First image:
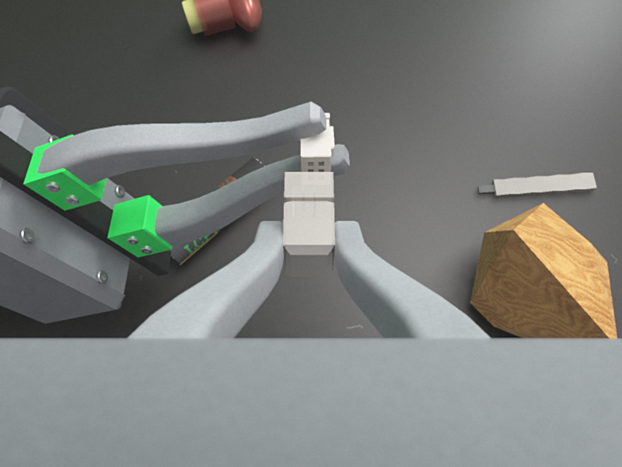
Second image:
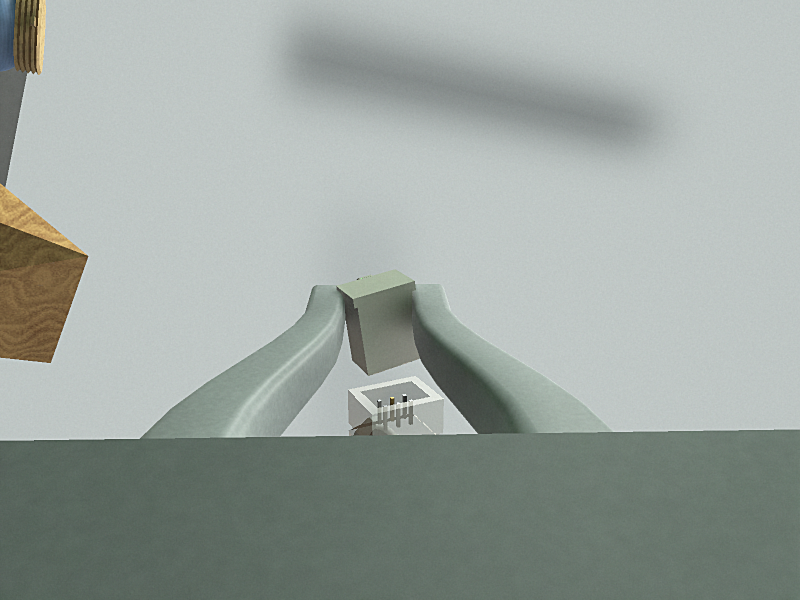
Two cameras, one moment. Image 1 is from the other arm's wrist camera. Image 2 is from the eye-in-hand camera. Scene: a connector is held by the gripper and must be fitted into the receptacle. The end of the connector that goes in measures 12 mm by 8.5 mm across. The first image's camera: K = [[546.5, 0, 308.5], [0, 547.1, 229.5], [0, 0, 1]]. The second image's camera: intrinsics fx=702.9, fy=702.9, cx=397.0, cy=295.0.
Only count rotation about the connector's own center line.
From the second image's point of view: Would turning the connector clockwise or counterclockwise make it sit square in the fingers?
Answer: Clockwise
